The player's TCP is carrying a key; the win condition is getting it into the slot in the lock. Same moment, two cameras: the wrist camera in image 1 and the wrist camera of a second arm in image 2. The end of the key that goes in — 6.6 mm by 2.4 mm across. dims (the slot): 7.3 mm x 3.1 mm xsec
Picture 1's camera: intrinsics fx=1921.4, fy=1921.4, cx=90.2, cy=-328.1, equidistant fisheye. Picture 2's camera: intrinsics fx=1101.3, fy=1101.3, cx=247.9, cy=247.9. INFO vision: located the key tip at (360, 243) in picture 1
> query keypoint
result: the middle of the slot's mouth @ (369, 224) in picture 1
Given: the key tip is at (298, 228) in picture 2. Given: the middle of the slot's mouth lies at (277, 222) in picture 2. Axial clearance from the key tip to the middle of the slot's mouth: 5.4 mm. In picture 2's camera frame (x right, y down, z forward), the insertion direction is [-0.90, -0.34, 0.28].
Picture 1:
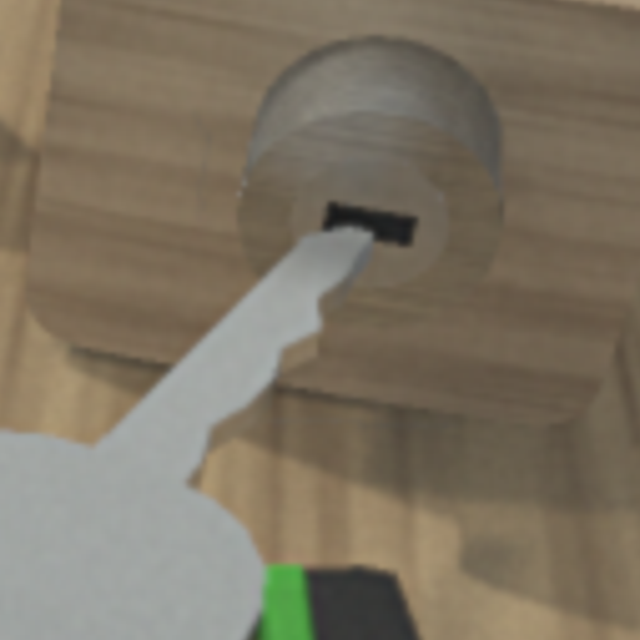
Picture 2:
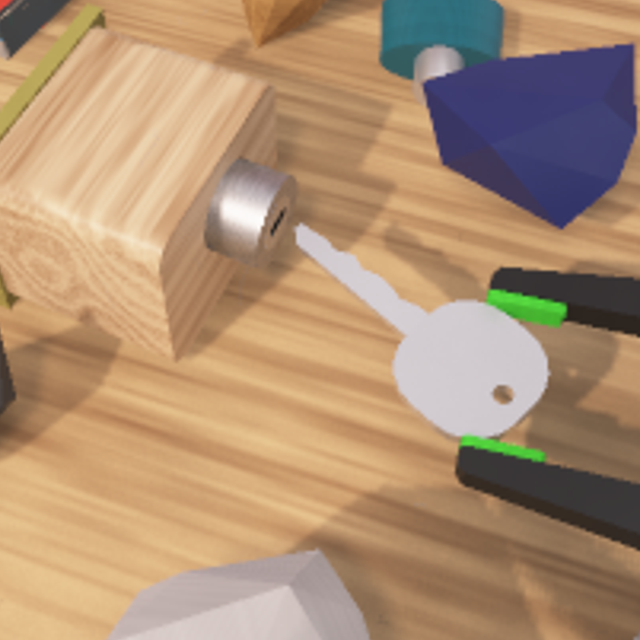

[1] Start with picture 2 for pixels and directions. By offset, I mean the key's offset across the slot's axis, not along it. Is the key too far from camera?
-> No

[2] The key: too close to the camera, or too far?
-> Too close

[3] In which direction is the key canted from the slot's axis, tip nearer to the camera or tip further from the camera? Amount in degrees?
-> further, 12.9 degrees

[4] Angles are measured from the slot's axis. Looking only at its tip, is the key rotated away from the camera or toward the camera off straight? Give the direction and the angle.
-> Away from the camera, 12.9°

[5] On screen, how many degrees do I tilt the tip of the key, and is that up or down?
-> 17.6°, down

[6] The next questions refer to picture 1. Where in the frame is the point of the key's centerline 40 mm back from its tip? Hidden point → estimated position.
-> (81, 537)

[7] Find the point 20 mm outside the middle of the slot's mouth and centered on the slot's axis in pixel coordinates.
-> (353, 381)

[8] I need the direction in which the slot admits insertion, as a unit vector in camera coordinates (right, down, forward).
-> [0.18, -0.31, 0.94]

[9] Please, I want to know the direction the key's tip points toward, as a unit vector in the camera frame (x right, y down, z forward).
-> [0.53, -0.22, 0.82]

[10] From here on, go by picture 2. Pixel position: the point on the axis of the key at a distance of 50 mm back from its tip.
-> (481, 380)

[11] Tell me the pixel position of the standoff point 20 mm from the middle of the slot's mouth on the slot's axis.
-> (364, 254)

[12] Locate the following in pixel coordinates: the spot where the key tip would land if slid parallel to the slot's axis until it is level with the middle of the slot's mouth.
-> (275, 220)

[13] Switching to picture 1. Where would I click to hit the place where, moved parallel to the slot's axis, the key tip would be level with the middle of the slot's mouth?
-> (364, 204)

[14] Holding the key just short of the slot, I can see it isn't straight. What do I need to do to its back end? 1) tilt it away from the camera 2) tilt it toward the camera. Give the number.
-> 1

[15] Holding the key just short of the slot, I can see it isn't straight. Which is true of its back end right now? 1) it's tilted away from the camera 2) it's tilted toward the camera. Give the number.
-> 2
